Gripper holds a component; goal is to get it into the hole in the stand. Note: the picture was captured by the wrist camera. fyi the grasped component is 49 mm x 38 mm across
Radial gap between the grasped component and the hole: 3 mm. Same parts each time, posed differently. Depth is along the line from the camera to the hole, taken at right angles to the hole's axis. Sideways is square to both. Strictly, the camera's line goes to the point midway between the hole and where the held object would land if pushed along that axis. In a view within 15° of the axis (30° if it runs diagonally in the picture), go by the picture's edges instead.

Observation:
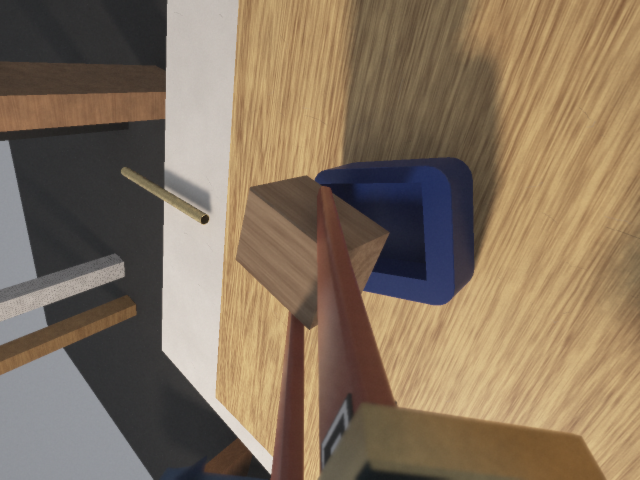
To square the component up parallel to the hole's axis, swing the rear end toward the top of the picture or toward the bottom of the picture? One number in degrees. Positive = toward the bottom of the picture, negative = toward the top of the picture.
2

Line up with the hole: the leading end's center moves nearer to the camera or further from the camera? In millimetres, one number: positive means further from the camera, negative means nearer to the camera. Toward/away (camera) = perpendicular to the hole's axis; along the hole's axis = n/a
-7.9

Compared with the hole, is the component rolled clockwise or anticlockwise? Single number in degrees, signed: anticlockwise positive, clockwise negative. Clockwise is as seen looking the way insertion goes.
-29

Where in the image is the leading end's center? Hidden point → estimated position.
(333, 236)

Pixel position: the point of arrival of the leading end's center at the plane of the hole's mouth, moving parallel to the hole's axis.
(354, 226)

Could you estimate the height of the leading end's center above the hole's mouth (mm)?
16.8

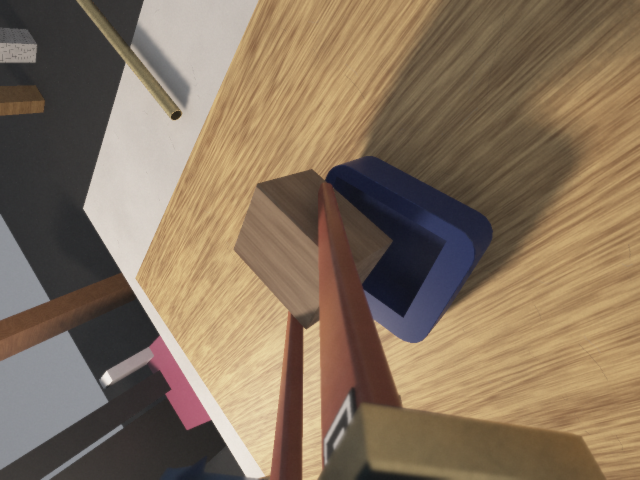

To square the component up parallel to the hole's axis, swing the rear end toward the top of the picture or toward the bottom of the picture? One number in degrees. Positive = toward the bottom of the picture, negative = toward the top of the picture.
2

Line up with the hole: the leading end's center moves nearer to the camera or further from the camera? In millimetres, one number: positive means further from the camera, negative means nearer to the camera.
-10.5

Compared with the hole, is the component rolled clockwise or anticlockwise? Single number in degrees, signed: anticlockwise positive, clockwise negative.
-10

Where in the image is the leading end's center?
(333, 233)

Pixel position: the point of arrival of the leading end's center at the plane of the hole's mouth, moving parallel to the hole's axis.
(339, 230)

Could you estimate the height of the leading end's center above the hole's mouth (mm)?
4.3

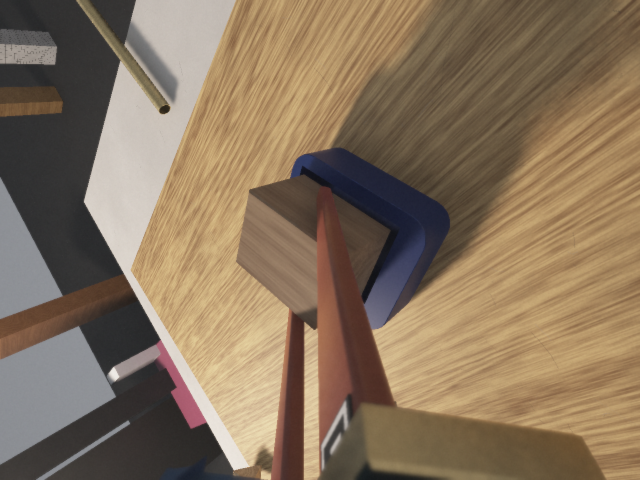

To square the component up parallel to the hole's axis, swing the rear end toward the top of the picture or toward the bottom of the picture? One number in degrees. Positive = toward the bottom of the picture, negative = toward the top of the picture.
0

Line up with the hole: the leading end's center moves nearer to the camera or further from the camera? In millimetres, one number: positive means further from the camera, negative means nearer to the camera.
0.0

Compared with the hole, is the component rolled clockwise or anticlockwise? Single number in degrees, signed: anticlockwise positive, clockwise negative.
0

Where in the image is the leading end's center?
(333, 235)

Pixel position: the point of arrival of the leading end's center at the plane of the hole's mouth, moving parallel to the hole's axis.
(333, 235)

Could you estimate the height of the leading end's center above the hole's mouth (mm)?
0.1

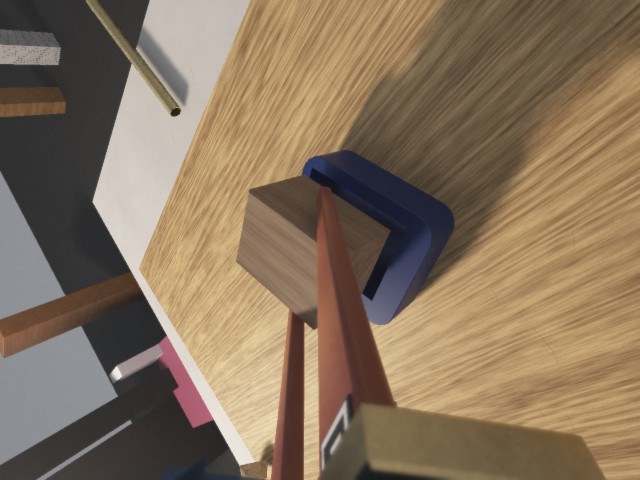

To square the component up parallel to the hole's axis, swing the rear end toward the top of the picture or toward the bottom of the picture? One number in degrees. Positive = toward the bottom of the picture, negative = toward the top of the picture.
0

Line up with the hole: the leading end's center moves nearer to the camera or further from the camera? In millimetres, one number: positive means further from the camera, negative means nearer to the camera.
2.0

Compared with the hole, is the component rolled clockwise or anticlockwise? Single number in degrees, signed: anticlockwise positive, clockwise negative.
0

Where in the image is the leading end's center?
(333, 235)

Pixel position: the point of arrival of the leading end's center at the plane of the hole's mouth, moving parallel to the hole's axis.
(343, 230)

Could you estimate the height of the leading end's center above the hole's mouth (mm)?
8.2

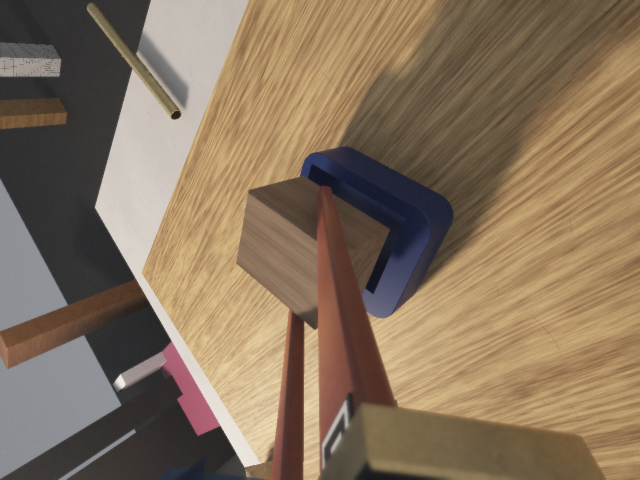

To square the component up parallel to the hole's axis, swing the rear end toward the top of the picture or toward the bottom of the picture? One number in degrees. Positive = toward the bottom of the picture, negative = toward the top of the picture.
1

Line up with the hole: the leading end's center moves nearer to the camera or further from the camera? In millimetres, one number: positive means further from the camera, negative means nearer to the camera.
2.2

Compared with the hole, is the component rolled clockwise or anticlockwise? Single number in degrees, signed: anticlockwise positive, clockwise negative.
0

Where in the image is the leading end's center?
(333, 235)

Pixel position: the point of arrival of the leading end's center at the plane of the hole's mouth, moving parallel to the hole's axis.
(346, 229)

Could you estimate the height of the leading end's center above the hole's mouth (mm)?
10.7

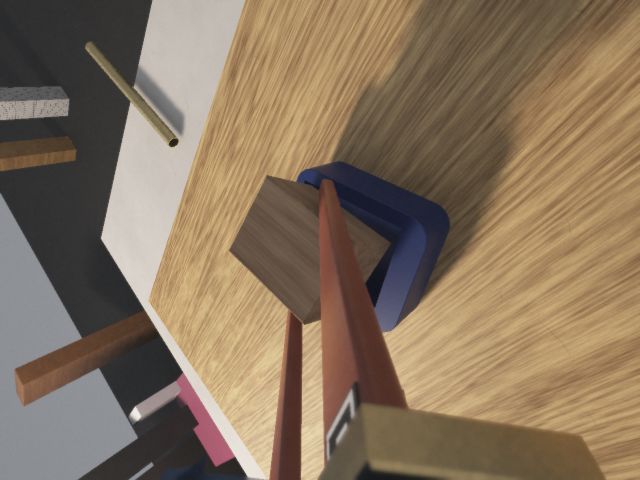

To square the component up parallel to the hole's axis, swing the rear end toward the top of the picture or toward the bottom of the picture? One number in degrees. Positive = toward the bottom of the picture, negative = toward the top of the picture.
13

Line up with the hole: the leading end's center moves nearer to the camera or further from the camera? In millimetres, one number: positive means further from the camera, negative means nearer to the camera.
-0.1

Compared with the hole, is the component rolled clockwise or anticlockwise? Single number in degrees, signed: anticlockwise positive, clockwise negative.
-8

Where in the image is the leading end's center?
(329, 246)

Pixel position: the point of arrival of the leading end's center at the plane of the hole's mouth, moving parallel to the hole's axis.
(338, 242)

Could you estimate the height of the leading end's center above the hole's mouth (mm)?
7.5

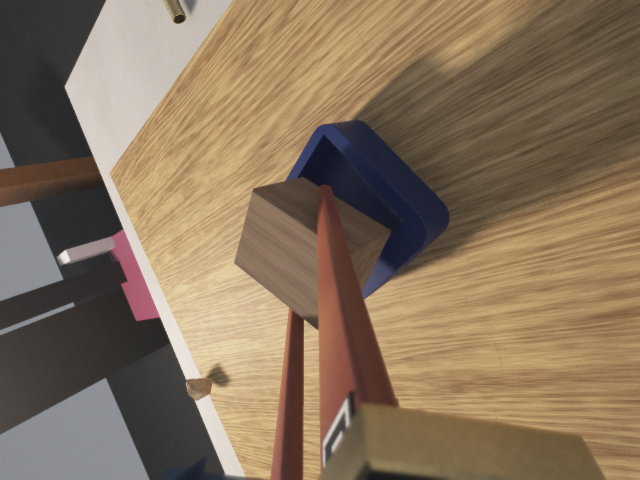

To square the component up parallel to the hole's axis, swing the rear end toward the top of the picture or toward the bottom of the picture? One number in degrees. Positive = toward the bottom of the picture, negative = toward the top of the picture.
1

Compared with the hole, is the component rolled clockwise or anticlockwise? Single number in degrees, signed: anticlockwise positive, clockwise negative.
17

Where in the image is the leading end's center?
(331, 237)

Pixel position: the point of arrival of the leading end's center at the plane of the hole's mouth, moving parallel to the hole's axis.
(343, 231)

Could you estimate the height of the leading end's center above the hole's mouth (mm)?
9.7

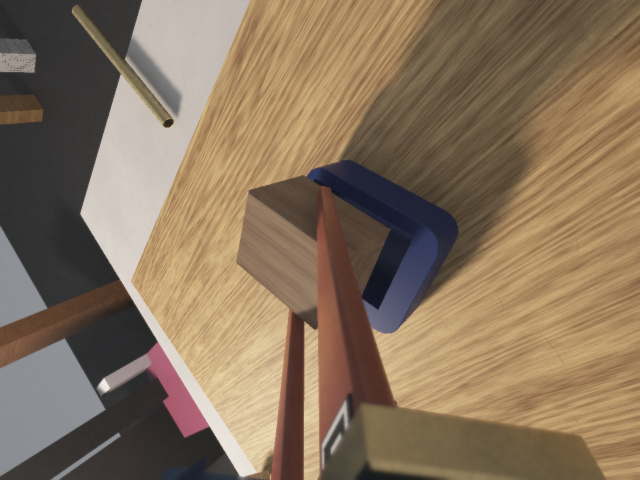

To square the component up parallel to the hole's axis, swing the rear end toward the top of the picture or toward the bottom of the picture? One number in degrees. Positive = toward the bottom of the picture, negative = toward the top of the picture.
2

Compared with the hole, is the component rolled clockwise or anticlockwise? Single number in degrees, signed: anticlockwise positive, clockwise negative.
0

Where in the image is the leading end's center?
(333, 235)

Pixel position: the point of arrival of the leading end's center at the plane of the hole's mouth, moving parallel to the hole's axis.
(343, 229)

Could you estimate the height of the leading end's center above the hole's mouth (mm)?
8.3
